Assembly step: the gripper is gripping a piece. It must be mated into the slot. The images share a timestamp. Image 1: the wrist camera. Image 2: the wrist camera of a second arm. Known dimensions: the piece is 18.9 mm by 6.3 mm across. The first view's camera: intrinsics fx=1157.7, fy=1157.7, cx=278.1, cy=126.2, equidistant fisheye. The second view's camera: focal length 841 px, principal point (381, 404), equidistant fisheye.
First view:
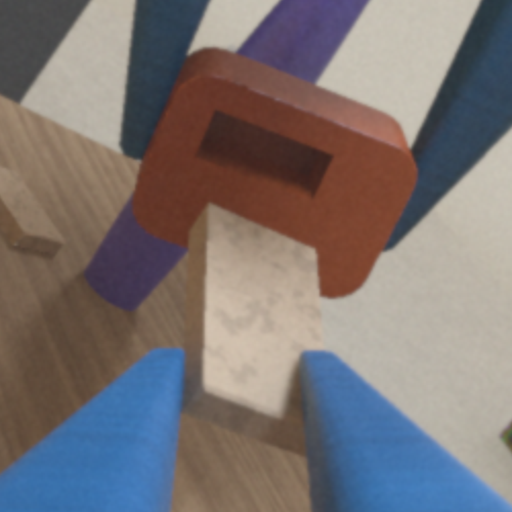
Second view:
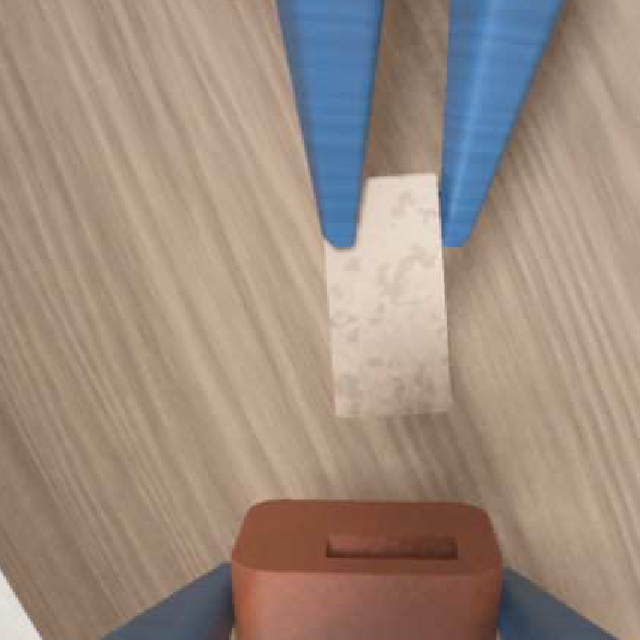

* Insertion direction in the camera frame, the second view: [-0.02, 0.97, 0.25]
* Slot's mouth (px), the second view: (392, 547)
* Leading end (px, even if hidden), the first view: (252, 238)
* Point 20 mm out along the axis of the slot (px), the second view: (395, 432)
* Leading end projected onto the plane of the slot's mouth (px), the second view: (392, 534)
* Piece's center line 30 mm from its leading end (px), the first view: (255, 375)
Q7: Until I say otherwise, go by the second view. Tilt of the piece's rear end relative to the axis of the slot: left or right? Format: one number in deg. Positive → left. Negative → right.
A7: 5
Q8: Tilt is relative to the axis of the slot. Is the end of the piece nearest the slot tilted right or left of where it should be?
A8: right
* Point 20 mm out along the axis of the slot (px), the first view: (266, 205)
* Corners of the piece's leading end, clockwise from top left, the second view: (340, 418), (345, 415), (449, 409), (448, 412)
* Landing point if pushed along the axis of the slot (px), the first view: (251, 181)
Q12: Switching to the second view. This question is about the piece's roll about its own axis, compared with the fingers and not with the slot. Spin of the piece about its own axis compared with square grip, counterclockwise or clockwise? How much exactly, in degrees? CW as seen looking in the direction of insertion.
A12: Clockwise, 28°
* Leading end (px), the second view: (395, 413)
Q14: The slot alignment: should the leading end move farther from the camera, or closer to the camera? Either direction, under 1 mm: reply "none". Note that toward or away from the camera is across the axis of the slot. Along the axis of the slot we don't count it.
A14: Closer
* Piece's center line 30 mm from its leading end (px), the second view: (383, 233)
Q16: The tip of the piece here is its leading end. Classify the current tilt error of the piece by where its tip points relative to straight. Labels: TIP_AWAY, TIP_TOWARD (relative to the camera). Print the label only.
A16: TIP_TOWARD
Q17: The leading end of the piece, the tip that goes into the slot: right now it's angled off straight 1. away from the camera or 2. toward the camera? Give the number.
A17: 2
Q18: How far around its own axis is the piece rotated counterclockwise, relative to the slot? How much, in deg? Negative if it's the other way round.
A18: -7
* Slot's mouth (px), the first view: (264, 156)
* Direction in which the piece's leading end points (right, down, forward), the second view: [0.06, 1.00, 0.06]
